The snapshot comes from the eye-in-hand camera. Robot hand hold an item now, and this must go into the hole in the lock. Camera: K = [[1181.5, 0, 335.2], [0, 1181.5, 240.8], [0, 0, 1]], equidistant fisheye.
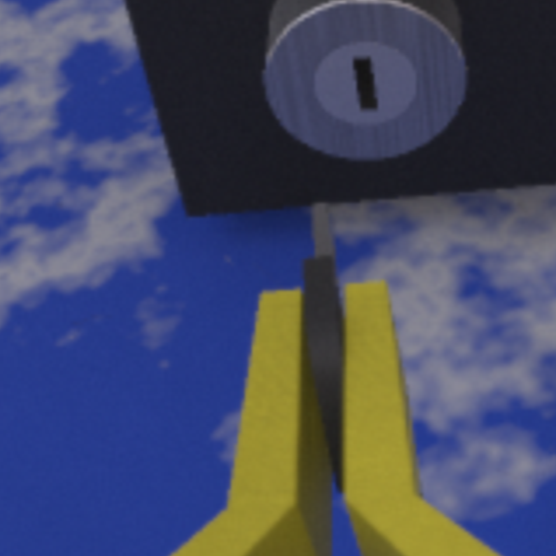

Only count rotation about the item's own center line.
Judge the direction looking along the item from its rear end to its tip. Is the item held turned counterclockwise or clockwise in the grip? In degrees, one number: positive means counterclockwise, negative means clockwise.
1
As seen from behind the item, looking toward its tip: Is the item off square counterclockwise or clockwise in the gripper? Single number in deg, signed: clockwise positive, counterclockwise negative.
-1
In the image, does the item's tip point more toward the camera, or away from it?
away
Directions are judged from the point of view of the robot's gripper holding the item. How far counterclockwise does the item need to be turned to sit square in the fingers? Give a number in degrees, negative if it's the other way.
-1
